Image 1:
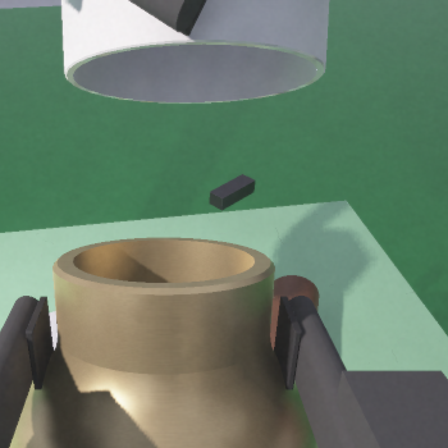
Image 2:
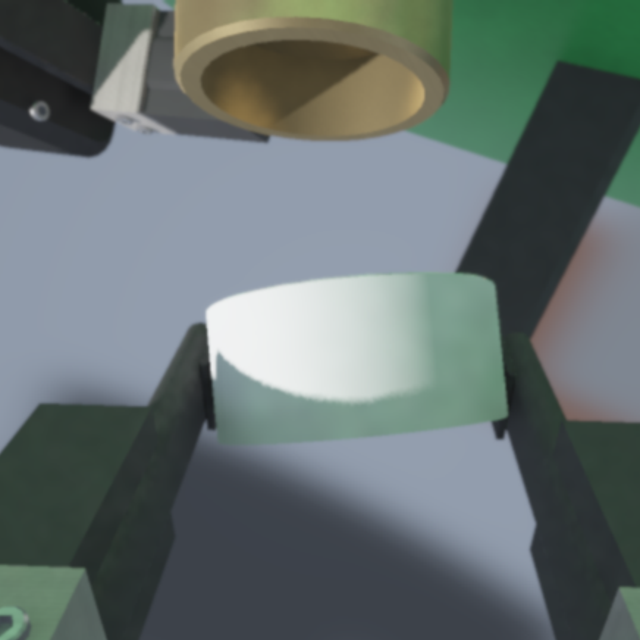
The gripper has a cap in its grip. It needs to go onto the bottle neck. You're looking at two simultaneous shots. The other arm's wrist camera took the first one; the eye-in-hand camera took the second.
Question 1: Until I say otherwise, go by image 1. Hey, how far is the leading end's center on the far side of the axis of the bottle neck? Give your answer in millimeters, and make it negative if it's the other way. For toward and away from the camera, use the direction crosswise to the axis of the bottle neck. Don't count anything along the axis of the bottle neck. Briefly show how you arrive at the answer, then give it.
Image 1: leading end at (193, 79), bottle neck at (163, 258)
Image 2: leading end at (350, 302), bottle neck at (313, 96)
Let g be the gap along the axis, d the offset away from image 1's camera, and s the offset to the right in image 1
s ≈ 6.1 mm
In image 1 it looks 37.6 mm out along the axis: 0.97 g + 0.23 d - 0.01 s = 37.6
In image 2 it looks 8.3 mm across the axis (right is positive): 0.91 d + 0.42 s = 8.3
Solving: g = 37.3 mm, d = 6.3 mm
So: 6.3
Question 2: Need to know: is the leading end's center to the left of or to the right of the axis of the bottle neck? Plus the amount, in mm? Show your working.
Leading end at (193, 79), bottle neck at (163, 258)
Gap along the axis ≈ 37.2 mm
Pushed straight on, it lands at (190, 252)
Its miss has a component of 26.6 px to the right
Scale that way ≈ 4.33 px/mm
Offset = 26.6 / 4.33 = 6.1 mm
So: 6.1 mm right
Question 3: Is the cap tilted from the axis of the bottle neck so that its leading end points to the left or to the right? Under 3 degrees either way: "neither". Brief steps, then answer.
Leading end at (193, 79)
10 mm back along its center line: (193, 28)
If it were straight, that would be at (194, 26)
The difference has a component of 0.5 px to the left
At about 4.84 px/mm, that's 0.5 / 4.84 = 0.1 mm
Its tail end leans asin(0.1 / 10) = 1° that way, so its leading end points to the right
So: neither
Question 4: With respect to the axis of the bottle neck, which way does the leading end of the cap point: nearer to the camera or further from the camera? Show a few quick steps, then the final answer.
If it were straight, the cap would be seen about 94° from end-on
It's seen about 102° from end-on
Its tail end leans 102 - 94 = 8° further from the camera, so its leading end points nearer to the camera
So: nearer
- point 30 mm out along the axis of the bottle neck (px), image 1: (163, 115)
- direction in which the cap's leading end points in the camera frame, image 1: [0.01, 0.98, 0.21]
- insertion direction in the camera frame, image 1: [0.00, 0.94, 0.35]
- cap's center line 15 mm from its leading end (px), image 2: (357, 380)
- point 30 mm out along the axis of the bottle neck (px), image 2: (308, 260)
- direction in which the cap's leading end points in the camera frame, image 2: [-0.09, -0.99, 0.04]
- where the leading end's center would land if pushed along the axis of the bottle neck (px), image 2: (357, 105)
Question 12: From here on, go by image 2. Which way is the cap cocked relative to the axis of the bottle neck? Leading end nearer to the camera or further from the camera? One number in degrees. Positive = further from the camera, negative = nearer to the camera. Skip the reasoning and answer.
4
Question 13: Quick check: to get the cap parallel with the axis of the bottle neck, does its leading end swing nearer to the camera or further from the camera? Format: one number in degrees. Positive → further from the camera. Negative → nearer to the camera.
-4
